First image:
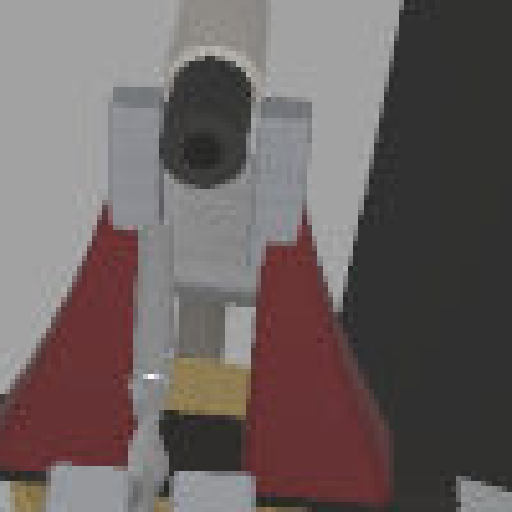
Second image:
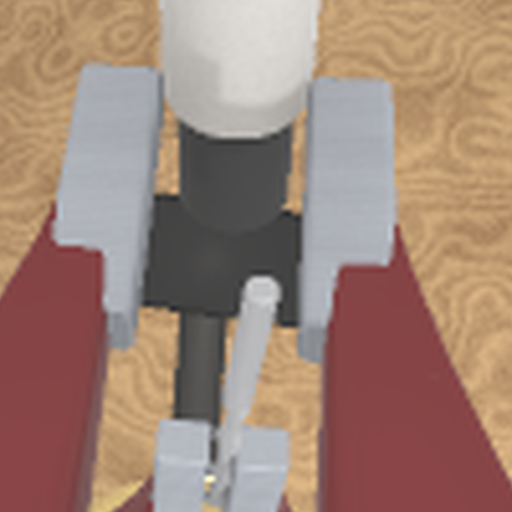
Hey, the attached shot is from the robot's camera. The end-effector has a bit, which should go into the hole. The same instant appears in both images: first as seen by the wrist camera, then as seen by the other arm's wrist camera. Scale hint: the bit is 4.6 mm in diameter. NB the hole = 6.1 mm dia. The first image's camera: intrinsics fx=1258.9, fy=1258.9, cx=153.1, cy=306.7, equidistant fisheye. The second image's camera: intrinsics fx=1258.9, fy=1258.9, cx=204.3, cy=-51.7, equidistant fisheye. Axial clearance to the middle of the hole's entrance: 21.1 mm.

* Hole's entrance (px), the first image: x=202, y=151
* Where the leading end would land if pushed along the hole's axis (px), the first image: x=173, y=149
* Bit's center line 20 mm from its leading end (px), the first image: x=153, y=335
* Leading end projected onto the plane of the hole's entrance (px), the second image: x=269, y=190
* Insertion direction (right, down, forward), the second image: [0.00, -0.75, -0.67]
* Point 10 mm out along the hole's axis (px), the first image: x=196, y=188
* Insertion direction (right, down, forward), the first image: [0.11, -0.61, 0.78]
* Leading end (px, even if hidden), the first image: x=157, y=232
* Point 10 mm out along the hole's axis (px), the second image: x=232, y=236
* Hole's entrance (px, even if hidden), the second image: x=234, y=187
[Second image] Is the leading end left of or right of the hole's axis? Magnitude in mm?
4 mm right
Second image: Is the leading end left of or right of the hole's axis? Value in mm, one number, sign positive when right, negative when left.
4
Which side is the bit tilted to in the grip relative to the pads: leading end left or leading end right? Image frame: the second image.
Right
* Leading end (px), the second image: x=263, y=287
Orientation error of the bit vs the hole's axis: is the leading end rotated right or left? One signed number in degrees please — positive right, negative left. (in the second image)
5
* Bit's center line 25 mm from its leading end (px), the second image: x=240, y=384
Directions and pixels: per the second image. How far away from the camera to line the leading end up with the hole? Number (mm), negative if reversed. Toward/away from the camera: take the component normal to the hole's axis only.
0
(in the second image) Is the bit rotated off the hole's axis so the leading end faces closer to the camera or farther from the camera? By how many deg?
3 degrees farther
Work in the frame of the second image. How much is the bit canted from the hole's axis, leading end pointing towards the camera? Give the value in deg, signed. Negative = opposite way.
-3
